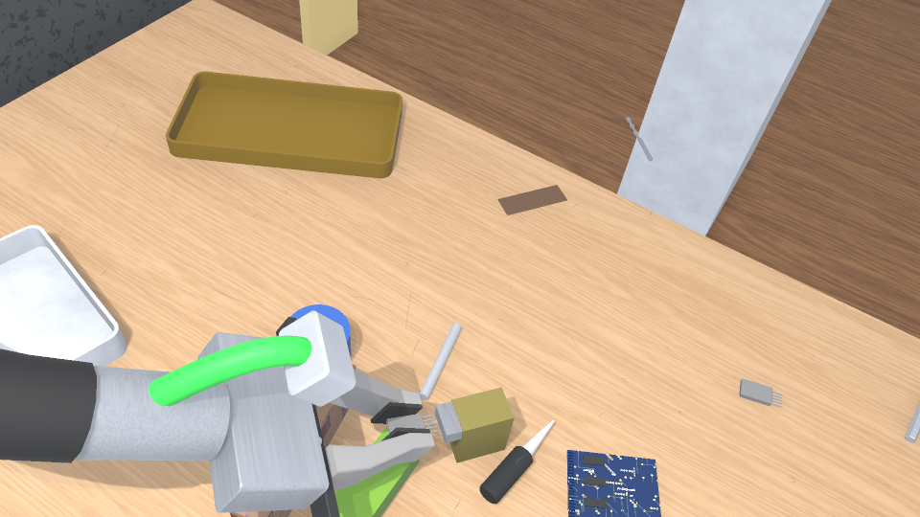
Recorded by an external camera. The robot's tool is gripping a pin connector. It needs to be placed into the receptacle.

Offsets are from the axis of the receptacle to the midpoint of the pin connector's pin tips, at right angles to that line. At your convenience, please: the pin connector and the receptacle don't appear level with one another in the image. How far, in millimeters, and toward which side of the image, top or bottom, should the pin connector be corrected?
Toward the bottom, 1.4 mm

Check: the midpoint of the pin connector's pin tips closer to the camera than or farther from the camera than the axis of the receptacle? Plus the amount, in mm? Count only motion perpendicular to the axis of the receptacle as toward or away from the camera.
Unclear from this view: probably between 2.0 mm closer and 11.0 mm farther. I'd look again from closer, or from another side.

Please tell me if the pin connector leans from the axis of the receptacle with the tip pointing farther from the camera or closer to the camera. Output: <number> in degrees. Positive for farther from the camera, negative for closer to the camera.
+10

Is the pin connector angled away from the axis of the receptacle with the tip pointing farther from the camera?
yes

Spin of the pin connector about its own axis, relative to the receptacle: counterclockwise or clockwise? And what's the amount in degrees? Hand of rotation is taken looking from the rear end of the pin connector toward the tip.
clockwise, 2°

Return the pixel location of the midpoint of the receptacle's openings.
(440, 424)

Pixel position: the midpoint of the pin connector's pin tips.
(435, 423)

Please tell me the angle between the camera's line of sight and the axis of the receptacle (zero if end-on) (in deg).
79°

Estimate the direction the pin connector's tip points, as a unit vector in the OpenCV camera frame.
[0.91, -0.06, 0.41]

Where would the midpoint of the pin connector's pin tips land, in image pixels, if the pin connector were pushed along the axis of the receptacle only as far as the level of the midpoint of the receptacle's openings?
(439, 422)

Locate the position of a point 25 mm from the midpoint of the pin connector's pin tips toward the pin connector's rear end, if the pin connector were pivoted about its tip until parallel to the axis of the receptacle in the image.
(395, 433)

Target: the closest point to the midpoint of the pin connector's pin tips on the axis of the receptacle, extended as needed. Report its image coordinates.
(436, 425)
